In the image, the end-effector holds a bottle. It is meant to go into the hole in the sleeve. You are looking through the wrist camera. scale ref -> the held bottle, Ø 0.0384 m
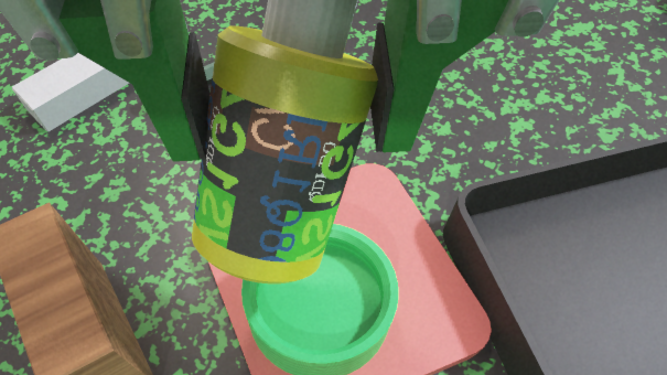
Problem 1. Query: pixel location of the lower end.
(256, 250)
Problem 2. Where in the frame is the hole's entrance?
(319, 287)
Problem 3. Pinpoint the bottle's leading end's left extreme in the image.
(198, 240)
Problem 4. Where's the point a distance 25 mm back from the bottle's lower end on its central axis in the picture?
(274, 170)
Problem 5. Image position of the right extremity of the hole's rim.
(383, 281)
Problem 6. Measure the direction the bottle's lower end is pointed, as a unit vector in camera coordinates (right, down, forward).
[-0.23, 0.80, 0.55]
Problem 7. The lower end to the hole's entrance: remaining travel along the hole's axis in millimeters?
18.6 mm
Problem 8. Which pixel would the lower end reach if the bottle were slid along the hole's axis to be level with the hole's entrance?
(262, 279)
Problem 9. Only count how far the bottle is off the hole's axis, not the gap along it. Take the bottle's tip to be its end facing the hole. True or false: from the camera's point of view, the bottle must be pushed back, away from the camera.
False
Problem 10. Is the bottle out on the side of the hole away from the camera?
Yes
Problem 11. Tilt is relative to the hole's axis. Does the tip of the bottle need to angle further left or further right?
Further right
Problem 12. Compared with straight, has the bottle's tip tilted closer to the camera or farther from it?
Closer to the camera.
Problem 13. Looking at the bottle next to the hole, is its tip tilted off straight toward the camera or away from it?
Its tip is tilted off toward the camera.
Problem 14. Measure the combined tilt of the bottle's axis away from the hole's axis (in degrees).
34 degrees
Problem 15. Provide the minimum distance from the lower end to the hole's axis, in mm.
19.1 mm
